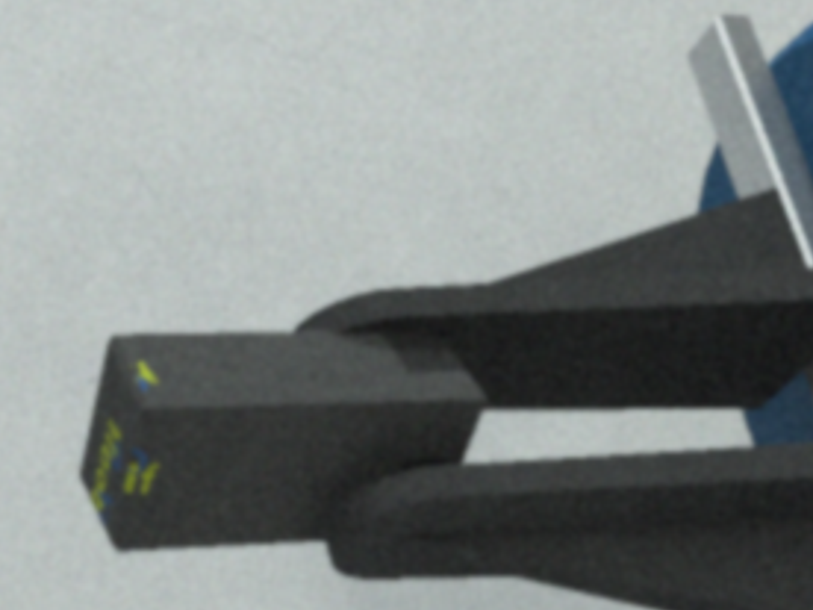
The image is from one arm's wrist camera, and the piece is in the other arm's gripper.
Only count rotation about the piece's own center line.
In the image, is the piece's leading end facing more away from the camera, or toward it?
Toward

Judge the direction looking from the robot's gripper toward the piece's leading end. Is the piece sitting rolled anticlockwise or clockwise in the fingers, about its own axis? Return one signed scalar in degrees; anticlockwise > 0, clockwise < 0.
-23
